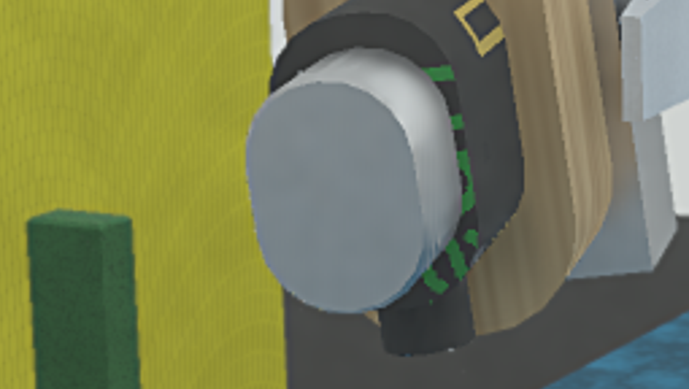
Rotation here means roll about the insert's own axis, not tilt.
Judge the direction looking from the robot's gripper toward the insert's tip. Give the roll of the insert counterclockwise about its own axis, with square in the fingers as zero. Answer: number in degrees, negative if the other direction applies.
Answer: -7
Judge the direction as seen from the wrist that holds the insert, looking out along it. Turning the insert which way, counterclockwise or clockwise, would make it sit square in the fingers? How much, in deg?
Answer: 7 degrees counterclockwise
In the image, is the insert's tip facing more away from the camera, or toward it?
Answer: Toward
